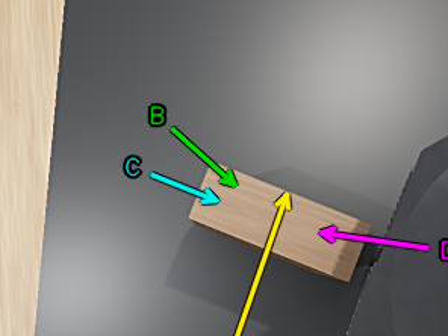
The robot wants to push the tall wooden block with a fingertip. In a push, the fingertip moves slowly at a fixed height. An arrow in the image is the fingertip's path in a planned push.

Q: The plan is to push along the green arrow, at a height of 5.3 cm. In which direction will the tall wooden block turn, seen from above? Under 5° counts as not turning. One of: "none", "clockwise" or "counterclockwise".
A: none
